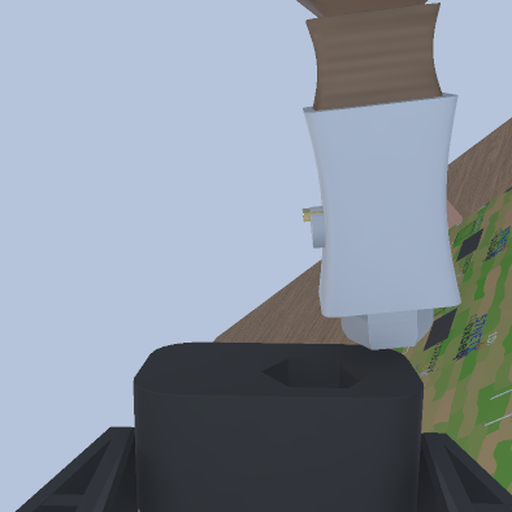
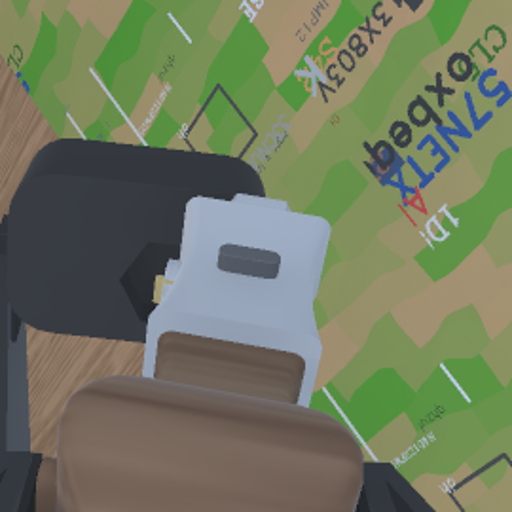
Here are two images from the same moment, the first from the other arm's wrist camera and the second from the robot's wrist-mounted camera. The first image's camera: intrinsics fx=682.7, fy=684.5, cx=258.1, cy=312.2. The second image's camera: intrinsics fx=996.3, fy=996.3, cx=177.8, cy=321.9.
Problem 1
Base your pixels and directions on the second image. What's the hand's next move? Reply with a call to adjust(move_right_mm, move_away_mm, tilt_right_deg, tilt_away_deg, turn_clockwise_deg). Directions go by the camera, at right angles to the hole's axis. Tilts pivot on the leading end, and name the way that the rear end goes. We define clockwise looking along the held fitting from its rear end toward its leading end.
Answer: adjust(-12.0, 9.4, 8, -7, -1)
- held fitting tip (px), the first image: (388, 334)
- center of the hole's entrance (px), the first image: (316, 372)
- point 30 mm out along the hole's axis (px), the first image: (322, 134)
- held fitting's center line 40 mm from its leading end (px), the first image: (372, 37)
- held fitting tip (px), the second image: (256, 230)
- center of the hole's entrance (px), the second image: (169, 285)
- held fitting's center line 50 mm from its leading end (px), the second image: (206, 482)
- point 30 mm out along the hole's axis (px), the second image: (159, 395)
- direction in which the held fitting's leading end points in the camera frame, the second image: [0.16, -0.55, 0.82]
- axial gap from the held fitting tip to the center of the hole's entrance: 3 mm
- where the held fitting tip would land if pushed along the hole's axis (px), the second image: (256, 223)
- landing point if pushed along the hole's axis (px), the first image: (387, 351)
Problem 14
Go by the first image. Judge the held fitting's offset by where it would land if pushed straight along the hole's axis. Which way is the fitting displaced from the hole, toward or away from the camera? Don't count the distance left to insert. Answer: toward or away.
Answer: away
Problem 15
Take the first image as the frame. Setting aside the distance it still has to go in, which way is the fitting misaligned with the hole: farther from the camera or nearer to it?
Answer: Farther
